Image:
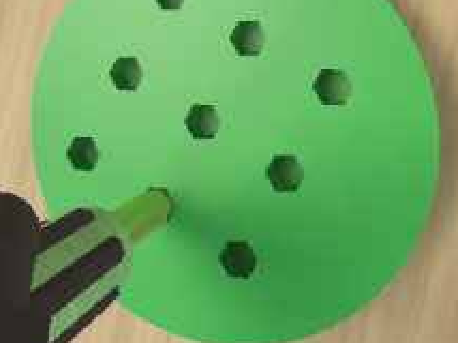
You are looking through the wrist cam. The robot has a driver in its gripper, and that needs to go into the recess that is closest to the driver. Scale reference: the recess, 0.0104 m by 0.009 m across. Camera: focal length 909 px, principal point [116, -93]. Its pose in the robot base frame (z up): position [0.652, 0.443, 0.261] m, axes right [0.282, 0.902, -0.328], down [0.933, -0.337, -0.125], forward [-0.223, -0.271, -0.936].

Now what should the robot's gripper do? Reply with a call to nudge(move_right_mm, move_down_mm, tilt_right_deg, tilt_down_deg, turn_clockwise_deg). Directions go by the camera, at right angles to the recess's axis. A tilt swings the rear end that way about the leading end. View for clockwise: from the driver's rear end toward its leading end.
nudge(-0.1, 0.1, 1, -2, 13)

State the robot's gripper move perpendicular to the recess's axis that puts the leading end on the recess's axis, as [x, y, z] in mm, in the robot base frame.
[0.0, -0.2, 0.0]

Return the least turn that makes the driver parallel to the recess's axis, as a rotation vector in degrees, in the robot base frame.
[-1, -1, 0]

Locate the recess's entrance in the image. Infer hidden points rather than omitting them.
[157, 204]

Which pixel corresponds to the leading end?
[154, 207]

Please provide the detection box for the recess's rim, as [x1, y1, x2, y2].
[140, 186, 175, 222]

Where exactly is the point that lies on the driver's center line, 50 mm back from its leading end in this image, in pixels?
[83, 257]

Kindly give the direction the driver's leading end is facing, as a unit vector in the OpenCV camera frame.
[0.34, 0.10, 0.94]

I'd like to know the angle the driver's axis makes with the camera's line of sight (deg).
21°

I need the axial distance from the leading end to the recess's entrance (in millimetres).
4 mm

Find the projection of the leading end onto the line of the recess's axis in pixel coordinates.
[154, 207]

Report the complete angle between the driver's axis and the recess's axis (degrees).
2°
